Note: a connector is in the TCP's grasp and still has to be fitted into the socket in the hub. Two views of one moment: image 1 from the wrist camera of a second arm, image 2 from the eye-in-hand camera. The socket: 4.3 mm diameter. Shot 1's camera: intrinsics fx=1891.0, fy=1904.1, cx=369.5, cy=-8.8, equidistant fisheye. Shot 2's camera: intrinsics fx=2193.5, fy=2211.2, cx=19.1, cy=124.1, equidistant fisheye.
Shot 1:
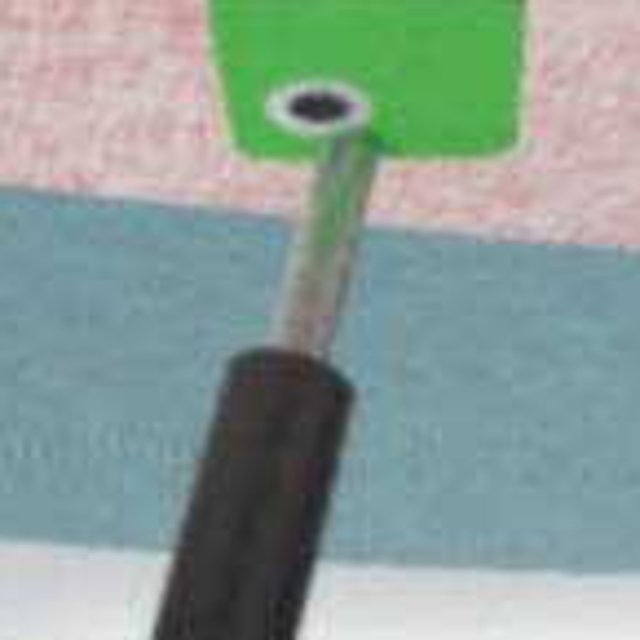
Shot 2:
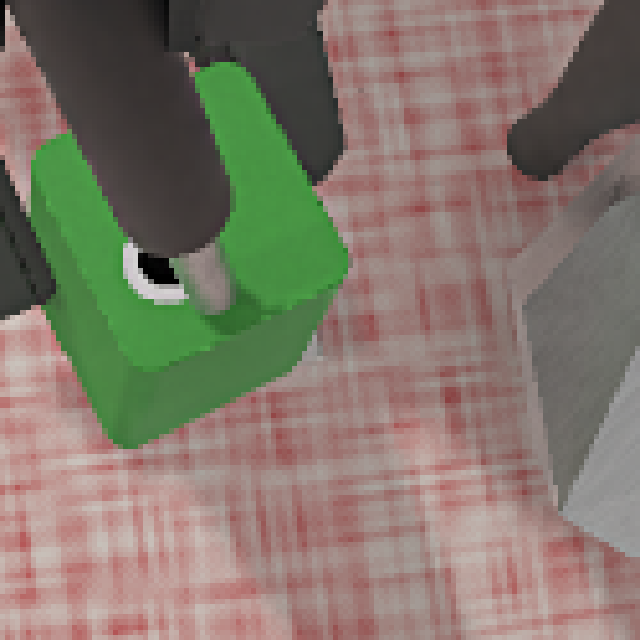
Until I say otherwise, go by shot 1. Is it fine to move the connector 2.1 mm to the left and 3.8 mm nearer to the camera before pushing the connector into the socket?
Not yet. Swing the connector's rear end 11° to the right and 10° further from the camera, pivoting on its tip. Then make that move, and push it straight in.
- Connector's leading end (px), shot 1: (350, 152)
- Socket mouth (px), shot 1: (319, 107)
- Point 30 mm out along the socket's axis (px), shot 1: (310, 566)
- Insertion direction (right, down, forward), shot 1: [0.01, -0.84, 0.55]
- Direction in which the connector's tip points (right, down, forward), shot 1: [0.19, -0.71, 0.67]
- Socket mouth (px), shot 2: (166, 260)
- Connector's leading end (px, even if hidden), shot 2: (213, 291)
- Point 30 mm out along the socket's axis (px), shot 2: (202, 122)
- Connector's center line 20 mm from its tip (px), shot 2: (168, 189)
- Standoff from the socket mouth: 1.2 mm
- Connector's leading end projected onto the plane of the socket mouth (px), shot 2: (211, 295)
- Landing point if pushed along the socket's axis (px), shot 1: (351, 137)
